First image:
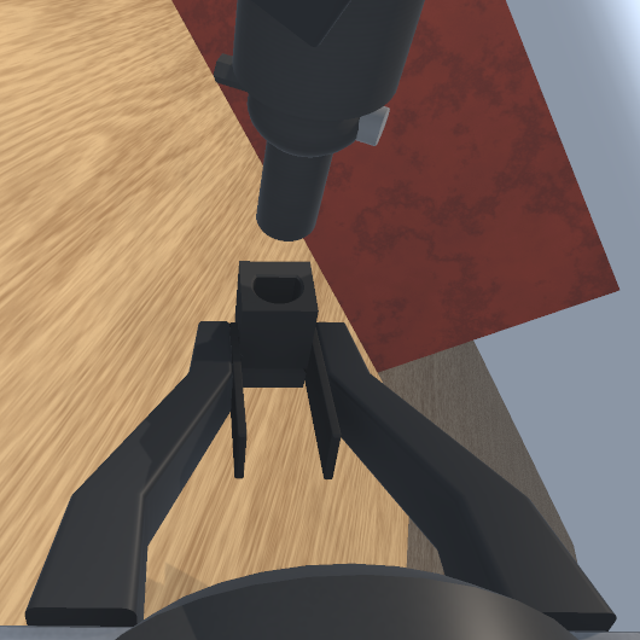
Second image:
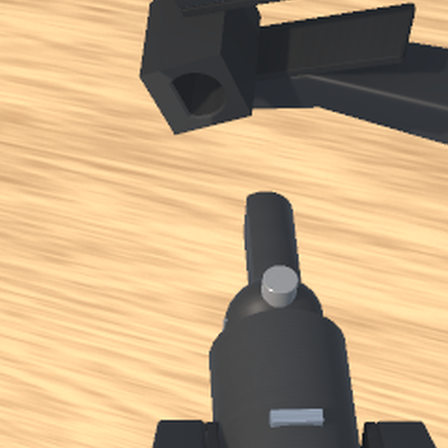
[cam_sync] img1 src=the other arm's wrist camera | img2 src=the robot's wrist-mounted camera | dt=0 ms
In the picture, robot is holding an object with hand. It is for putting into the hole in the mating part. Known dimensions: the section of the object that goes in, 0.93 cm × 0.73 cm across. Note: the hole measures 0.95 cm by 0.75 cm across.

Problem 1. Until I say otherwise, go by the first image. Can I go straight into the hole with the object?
Not yet. Tilt the object's rear end 2 degrees left and 9 degrees to the far side, pivoting on its leading end. Roll it 25 degrees counterclockwise, as seen from its rear end. Move the object 13 mm to the far side. Then push it straight in.
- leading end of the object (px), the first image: (285, 220)
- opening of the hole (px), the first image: (277, 285)
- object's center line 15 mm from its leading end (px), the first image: (300, 142)
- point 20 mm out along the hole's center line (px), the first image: (289, 198)
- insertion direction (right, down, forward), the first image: [0.00, 0.67, 0.75]
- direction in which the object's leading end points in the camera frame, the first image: [-0.02, 0.54, 0.84]
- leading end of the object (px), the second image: (262, 211)
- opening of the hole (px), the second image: (196, 96)
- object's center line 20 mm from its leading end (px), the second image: (272, 317)
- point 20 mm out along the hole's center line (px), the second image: (184, 193)
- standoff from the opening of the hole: 25 mm
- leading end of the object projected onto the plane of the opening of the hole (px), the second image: (272, 87)
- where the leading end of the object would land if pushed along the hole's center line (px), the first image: (270, 331)
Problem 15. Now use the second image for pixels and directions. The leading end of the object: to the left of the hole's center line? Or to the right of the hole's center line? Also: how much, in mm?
12 mm right
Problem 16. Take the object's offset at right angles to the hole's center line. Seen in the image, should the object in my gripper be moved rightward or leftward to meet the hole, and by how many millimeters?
Leftward, 12 mm
